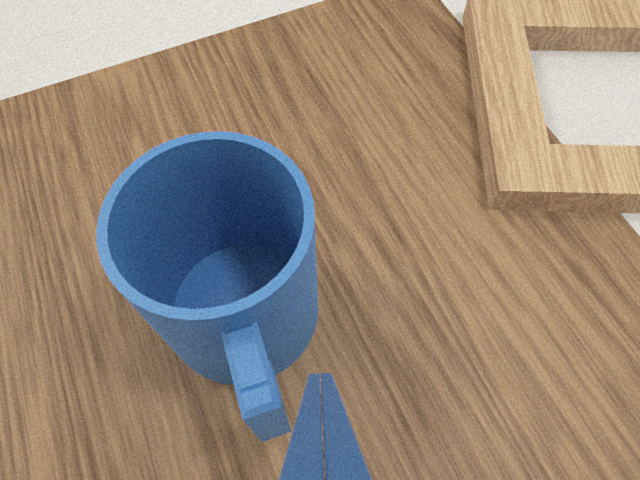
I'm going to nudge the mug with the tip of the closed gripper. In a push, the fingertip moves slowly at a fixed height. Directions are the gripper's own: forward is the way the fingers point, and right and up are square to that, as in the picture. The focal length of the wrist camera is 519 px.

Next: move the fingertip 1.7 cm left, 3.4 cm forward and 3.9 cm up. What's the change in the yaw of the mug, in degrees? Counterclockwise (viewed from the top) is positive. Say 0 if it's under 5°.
27

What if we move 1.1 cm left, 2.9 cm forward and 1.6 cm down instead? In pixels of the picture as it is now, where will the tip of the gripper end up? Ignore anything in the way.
[290, 381]

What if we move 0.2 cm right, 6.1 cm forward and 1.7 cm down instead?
[324, 344]

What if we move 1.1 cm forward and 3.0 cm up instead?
[316, 278]

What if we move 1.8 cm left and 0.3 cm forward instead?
[263, 376]
